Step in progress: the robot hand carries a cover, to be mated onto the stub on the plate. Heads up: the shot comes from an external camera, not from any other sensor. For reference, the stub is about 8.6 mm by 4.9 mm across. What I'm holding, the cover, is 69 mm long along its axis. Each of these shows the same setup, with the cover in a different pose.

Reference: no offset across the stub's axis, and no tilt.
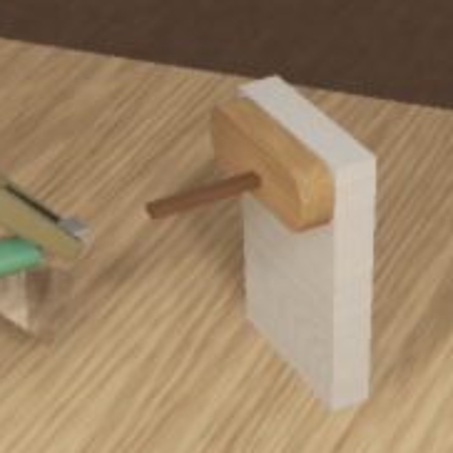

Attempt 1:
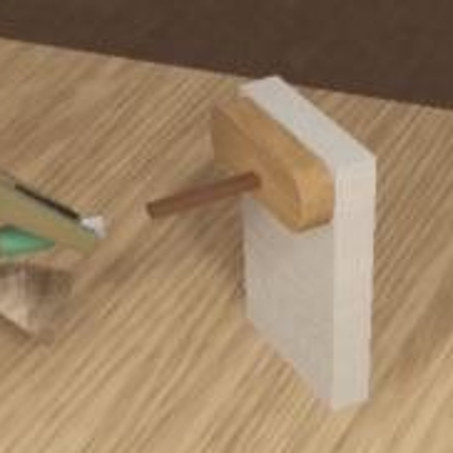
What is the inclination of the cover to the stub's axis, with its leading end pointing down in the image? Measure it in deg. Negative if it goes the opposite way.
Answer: 8
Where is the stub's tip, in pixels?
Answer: [149, 211]

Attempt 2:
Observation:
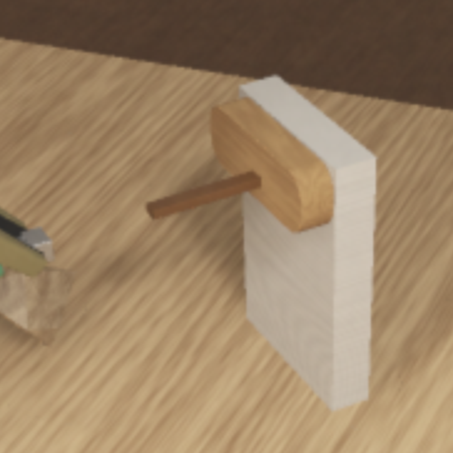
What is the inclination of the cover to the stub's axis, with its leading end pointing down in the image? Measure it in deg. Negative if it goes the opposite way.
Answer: 0
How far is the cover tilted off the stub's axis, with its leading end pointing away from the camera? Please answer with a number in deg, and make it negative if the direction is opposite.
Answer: 0
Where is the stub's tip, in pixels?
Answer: [149, 211]

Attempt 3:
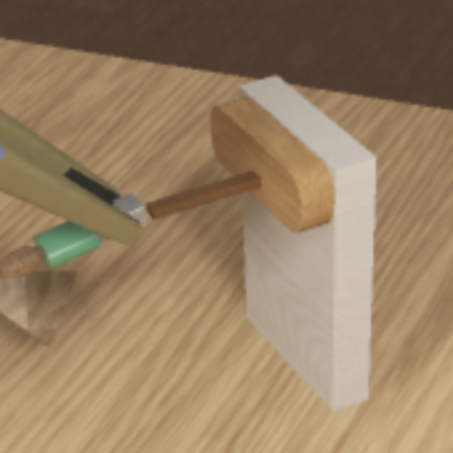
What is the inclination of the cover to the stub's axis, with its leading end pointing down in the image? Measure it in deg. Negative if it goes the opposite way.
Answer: -7
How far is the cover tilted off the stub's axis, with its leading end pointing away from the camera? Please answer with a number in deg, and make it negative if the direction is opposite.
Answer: -4
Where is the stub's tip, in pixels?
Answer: [149, 211]

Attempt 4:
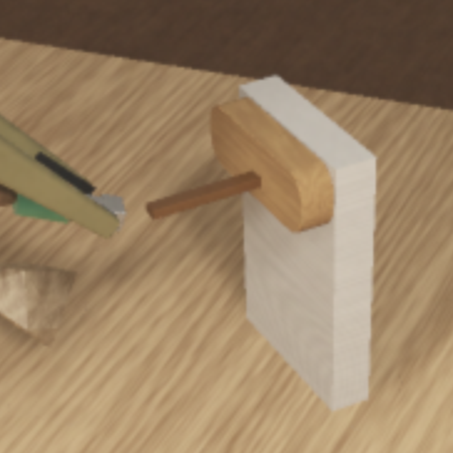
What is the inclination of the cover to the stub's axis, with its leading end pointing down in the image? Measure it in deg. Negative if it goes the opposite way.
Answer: 25
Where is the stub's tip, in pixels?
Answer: [149, 211]
